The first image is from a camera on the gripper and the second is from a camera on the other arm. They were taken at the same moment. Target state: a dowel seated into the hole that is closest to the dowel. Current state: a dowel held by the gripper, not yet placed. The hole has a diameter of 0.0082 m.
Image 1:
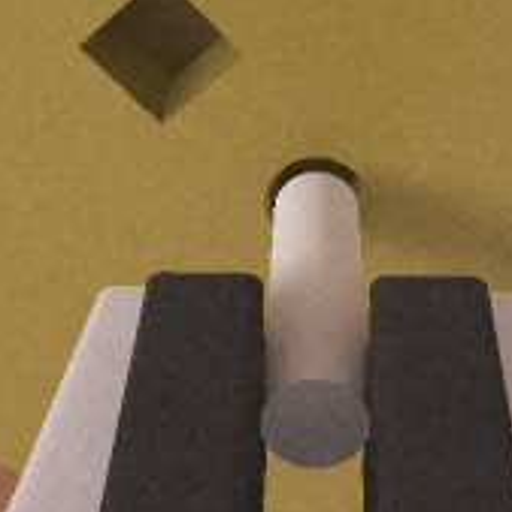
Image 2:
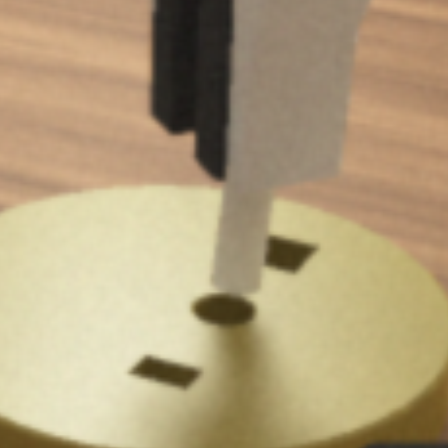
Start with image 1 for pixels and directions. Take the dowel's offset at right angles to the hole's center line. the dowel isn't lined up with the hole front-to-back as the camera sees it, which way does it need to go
back, away from the camera

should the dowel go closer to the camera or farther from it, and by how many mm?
farther from the camera, 1.5 mm

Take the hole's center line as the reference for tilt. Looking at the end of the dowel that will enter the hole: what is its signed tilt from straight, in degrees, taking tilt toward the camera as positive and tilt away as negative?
-4°

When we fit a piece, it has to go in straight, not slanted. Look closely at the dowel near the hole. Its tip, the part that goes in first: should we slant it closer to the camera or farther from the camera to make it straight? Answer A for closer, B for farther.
A
